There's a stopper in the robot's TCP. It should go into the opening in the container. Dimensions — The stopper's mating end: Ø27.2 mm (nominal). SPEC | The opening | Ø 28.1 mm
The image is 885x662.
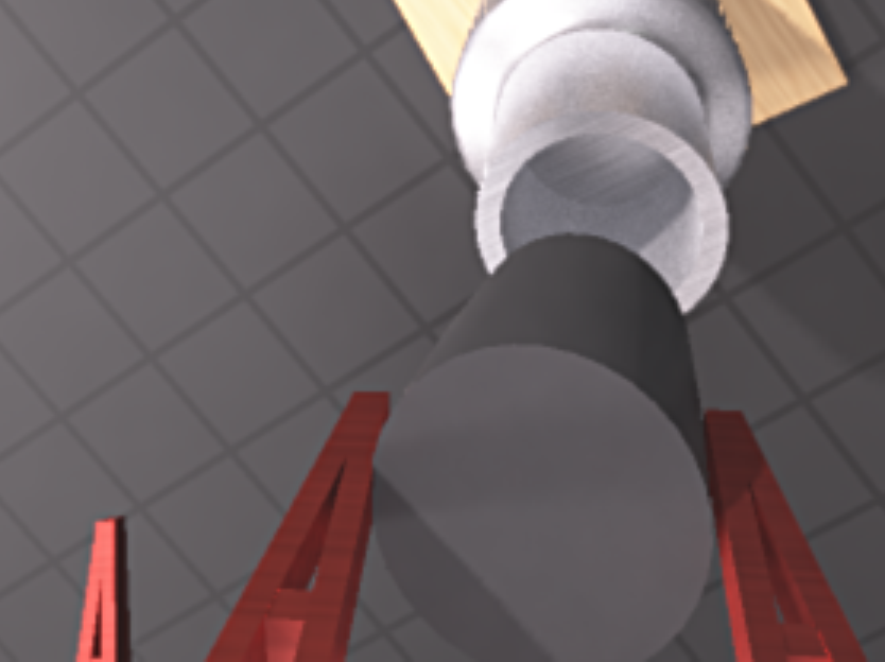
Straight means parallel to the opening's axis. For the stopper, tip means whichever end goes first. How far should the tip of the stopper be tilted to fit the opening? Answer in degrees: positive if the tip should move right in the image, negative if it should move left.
-6°

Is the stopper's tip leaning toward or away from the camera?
It's leaning away from the camera.

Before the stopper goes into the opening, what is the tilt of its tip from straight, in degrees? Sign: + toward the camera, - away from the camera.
-9°

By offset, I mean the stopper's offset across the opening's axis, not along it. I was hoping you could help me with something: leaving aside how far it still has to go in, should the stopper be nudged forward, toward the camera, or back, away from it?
back

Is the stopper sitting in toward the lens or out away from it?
in

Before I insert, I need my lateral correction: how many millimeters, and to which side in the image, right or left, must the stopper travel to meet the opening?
2 mm, right
